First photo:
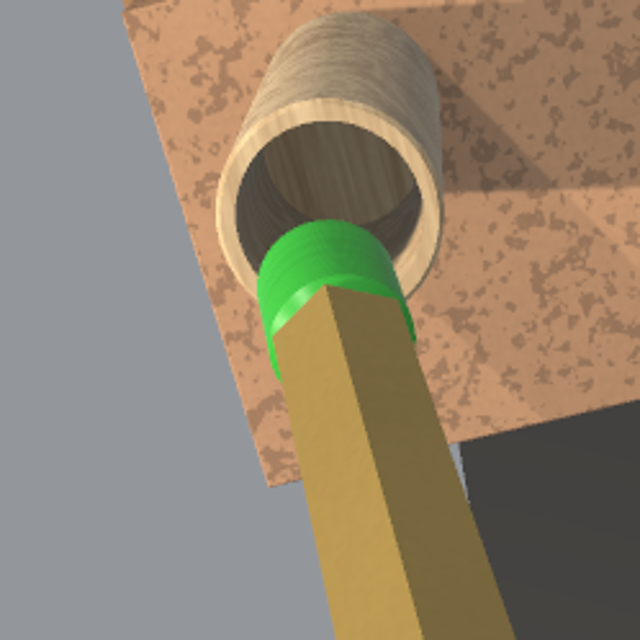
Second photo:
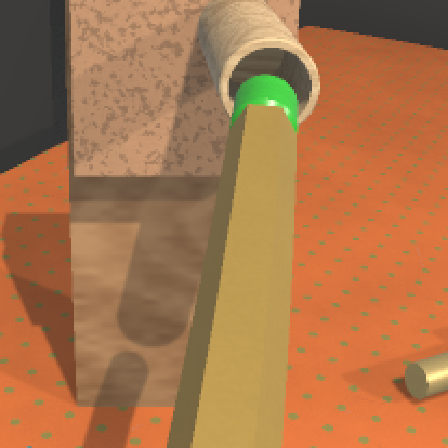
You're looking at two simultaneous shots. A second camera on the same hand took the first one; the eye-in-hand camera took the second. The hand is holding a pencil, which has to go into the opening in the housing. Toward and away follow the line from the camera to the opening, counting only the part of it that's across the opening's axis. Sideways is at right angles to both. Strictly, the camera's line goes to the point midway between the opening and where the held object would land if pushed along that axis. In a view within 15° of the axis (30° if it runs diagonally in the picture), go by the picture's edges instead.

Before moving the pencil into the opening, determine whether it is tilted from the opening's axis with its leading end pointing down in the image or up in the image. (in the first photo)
up
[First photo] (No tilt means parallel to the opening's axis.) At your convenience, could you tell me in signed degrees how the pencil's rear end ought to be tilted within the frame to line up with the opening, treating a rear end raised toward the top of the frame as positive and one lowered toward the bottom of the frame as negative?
+9°
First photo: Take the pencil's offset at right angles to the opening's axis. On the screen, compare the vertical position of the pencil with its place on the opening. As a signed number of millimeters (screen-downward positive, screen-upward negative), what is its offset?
+2.3 mm
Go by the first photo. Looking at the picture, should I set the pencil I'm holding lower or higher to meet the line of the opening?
higher
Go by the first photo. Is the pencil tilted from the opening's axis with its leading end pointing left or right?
left
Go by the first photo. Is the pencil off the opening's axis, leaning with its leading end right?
no
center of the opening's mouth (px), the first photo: (329, 218)
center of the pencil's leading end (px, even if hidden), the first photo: (325, 281)
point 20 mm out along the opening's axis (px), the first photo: (316, 288)
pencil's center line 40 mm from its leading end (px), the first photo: (405, 571)
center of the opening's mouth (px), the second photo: (270, 88)
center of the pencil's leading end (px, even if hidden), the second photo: (266, 101)
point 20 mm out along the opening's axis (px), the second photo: (290, 125)
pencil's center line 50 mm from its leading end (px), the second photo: (246, 277)
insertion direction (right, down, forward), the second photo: [0.00, -0.47, 0.88]
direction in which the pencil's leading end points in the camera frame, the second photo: [0.18, -0.57, 0.80]
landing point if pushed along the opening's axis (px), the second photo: (257, 85)
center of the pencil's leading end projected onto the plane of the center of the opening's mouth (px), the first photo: (330, 247)
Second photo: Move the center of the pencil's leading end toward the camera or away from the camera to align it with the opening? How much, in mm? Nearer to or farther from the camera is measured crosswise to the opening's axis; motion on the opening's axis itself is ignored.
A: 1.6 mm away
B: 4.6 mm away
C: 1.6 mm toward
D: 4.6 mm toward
A
